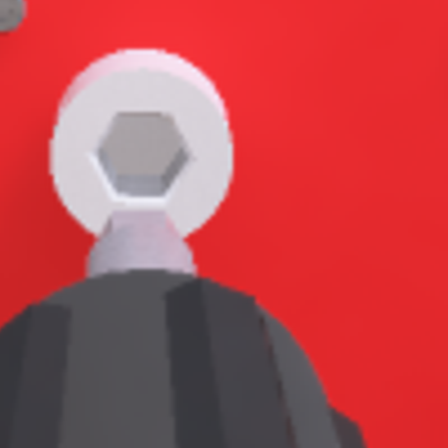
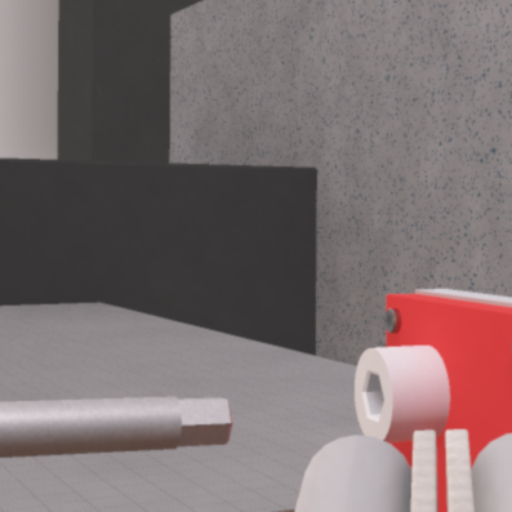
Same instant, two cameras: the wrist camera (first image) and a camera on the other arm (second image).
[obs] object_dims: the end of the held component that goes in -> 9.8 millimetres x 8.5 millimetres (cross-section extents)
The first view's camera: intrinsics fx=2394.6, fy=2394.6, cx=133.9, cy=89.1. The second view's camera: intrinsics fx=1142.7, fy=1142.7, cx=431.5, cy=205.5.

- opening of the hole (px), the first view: (141, 158)
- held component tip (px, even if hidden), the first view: (139, 253)
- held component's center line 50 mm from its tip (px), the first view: (144, 395)
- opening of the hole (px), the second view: (372, 395)
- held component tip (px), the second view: (226, 420)
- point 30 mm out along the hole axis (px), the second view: (230, 405)
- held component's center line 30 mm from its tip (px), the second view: (65, 427)
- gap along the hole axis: 30.9 mm
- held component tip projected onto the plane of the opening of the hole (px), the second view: (372, 409)
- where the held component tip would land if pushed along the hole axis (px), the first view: (138, 183)
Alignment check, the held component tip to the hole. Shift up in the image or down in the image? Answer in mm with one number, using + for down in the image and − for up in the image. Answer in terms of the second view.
-2.8
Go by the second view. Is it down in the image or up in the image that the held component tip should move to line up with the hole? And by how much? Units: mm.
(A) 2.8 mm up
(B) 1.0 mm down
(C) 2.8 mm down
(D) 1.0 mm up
A
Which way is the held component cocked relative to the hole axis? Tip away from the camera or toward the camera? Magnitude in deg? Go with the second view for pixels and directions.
away, 0.5°
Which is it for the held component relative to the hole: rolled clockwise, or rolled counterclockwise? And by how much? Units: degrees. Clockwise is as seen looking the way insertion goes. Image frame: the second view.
counterclockwise, 4.1°
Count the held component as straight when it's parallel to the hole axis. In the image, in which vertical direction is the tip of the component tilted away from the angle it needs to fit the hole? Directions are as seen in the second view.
Down
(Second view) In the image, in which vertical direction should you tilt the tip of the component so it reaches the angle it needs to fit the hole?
Up
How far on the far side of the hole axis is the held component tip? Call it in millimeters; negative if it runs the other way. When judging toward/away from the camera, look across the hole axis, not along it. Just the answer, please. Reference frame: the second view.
0.7
